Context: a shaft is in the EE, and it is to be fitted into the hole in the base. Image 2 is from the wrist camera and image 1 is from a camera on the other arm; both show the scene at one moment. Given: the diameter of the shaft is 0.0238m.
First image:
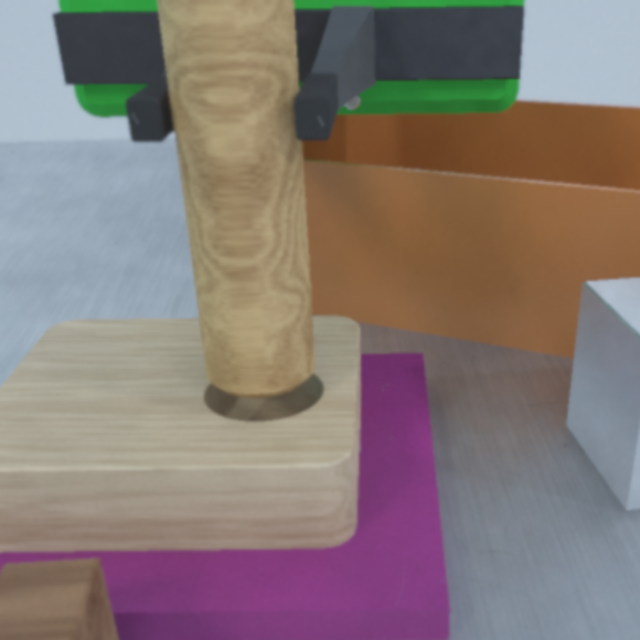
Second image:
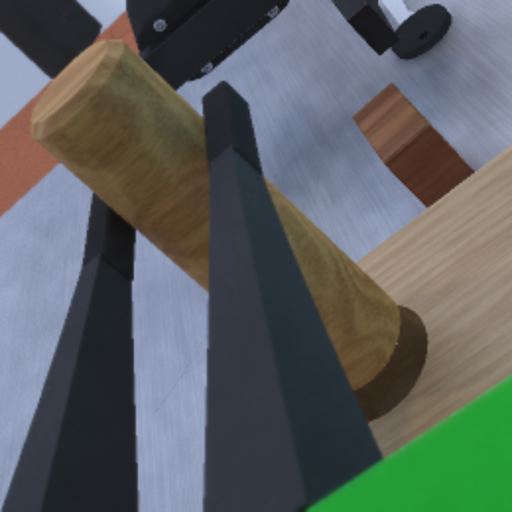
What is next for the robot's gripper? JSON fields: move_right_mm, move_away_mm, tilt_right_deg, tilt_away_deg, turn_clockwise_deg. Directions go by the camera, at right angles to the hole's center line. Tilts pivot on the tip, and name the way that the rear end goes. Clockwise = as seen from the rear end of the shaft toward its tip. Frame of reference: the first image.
{"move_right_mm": 0.2, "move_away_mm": 0.9, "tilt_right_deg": 0, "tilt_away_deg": 0, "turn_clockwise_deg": 0}
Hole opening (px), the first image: (264, 391)
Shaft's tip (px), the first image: (261, 376)
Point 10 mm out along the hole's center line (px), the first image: (260, 350)
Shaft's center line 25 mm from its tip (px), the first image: (251, 268)
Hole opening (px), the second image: (372, 361)
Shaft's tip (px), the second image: (358, 346)
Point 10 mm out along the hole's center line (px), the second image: (341, 333)
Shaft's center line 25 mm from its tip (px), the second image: (278, 272)
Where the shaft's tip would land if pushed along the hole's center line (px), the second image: (371, 358)
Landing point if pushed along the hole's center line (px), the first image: (263, 393)
